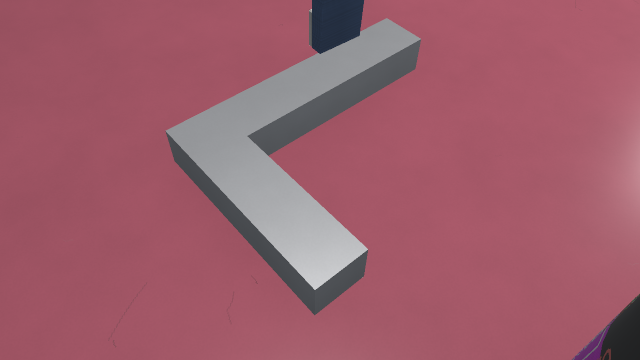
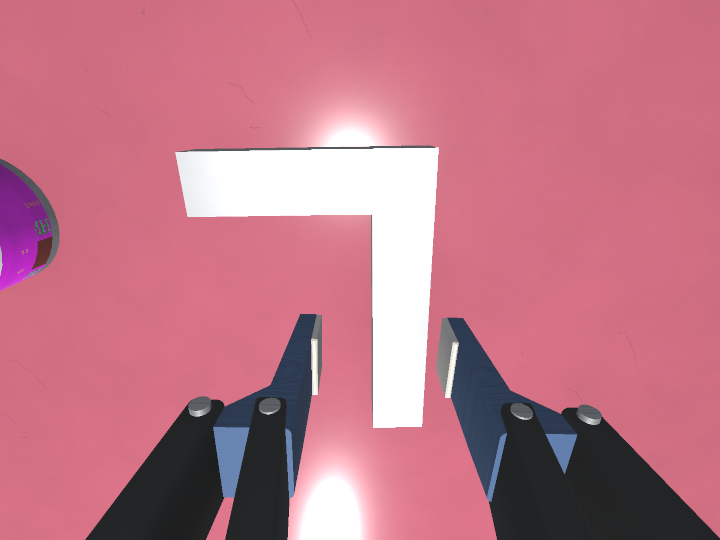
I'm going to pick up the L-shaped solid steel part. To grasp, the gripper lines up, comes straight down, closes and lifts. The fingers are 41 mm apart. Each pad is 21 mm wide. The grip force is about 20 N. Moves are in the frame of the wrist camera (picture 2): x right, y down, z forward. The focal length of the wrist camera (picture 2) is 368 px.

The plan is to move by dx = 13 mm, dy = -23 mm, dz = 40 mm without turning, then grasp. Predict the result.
The fingers miss it, and close on air.

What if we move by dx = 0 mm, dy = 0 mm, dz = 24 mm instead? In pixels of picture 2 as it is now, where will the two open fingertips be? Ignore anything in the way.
[328, 329] and [426, 332]

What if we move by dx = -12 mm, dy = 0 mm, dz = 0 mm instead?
[289, 340] and [405, 343]

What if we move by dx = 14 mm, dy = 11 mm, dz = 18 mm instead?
[360, 360] and [462, 362]

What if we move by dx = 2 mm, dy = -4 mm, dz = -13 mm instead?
[324, 336] and [453, 339]

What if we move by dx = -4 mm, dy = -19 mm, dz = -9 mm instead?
[306, 286] and [432, 290]

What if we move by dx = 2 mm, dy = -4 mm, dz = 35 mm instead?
[334, 317] and [425, 319]

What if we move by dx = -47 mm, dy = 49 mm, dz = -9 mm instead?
[176, 496] and [302, 498]

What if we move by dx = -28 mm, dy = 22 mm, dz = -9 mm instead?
[235, 413] and [360, 416]
